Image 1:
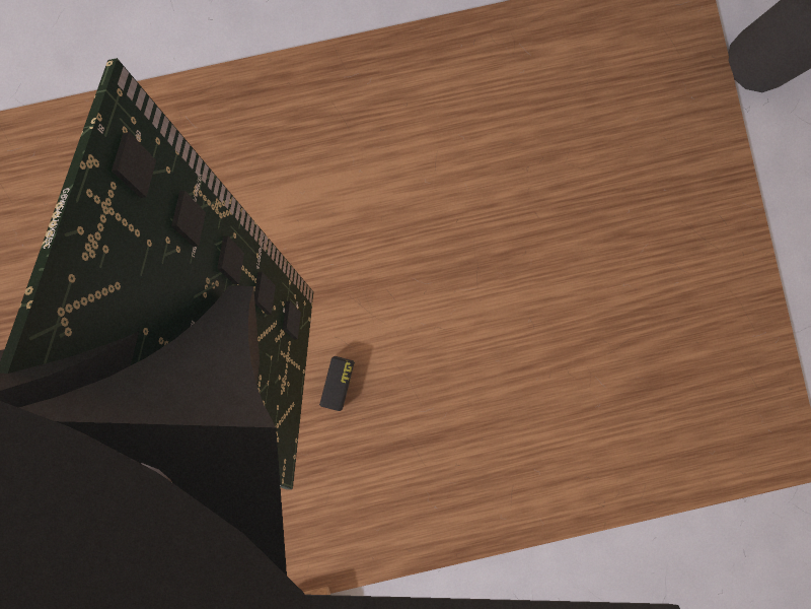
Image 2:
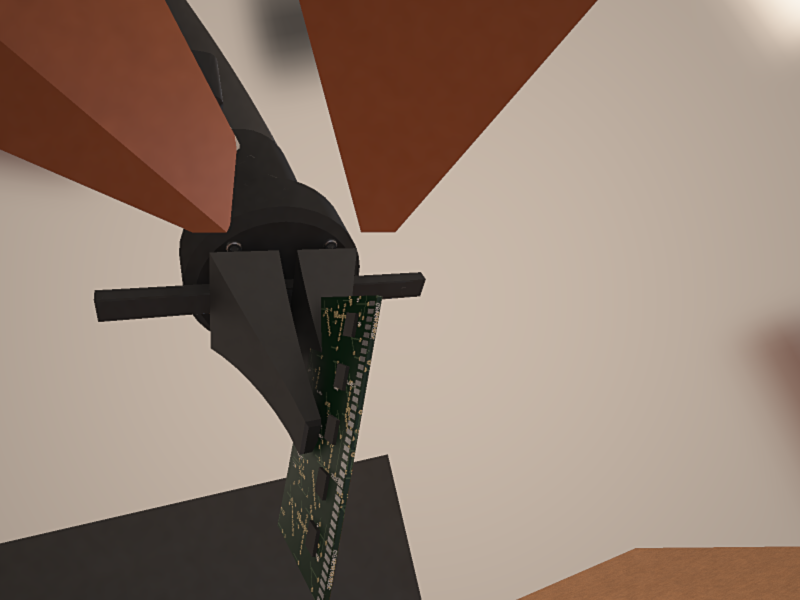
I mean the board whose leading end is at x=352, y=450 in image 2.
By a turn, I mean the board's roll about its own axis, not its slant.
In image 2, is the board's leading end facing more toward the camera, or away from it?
toward

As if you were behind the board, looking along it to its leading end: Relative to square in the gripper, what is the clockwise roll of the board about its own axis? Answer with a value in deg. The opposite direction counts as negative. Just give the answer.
-15
